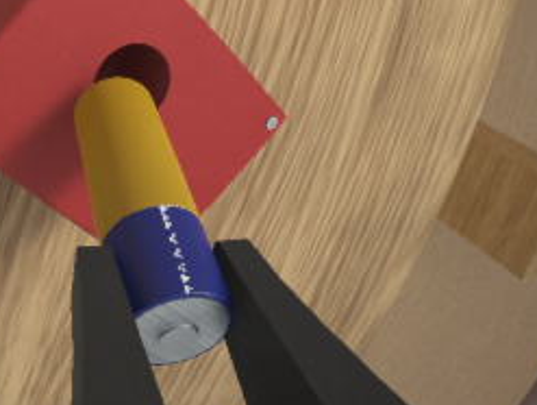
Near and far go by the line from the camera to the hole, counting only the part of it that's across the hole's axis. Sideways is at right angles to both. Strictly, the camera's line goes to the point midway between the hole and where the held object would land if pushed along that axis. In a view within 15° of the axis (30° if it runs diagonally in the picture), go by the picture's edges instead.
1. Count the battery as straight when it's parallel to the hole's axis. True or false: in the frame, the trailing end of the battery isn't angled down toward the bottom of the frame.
False
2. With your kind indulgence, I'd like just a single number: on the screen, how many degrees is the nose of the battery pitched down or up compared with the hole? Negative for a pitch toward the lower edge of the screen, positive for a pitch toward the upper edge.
+15°
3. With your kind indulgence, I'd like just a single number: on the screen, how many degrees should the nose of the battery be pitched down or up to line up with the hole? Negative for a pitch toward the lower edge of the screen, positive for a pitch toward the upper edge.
-15°
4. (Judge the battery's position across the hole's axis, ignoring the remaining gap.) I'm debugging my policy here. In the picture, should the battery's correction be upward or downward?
Upward
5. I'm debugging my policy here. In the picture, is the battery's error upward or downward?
Downward
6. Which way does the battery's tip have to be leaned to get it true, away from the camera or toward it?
Toward
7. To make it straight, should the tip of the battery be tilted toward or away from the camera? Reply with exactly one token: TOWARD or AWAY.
TOWARD
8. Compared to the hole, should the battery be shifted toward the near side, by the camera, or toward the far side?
Toward the far side, 1.5 mm.
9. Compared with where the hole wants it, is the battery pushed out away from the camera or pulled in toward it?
Pulled in
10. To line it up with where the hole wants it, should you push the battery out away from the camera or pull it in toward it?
Push out
